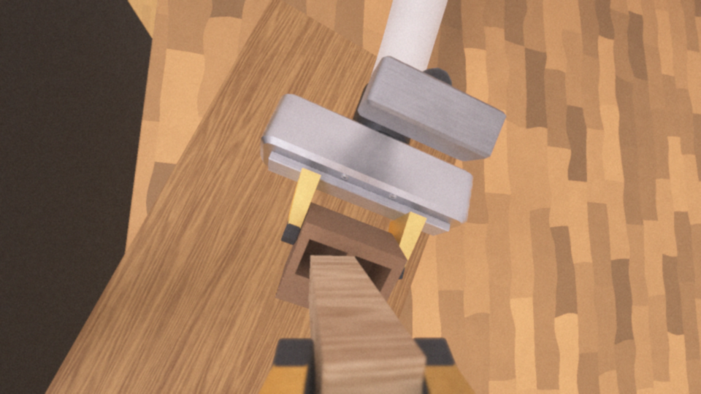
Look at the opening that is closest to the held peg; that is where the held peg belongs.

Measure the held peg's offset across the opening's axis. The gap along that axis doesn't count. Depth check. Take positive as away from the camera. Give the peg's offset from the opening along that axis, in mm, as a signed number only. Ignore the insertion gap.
+2
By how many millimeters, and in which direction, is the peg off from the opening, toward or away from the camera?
2 mm away from the camera
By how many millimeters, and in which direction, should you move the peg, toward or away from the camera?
2 mm toward the camera
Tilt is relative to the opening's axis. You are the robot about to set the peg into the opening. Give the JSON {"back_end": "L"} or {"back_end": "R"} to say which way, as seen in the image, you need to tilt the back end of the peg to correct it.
{"back_end": "L"}
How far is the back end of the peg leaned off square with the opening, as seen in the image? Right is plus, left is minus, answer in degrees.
5°
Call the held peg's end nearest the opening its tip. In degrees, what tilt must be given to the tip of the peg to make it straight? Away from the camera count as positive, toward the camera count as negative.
-12°
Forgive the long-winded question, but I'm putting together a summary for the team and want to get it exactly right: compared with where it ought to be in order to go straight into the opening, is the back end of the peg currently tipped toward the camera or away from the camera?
Toward
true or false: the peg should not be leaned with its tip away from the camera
true
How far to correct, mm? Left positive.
6 mm
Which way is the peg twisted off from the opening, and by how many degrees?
Counterclockwise, 19°
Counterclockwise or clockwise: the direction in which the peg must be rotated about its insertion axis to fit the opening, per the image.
clockwise
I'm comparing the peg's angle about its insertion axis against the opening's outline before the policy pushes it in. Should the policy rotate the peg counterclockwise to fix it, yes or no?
No.
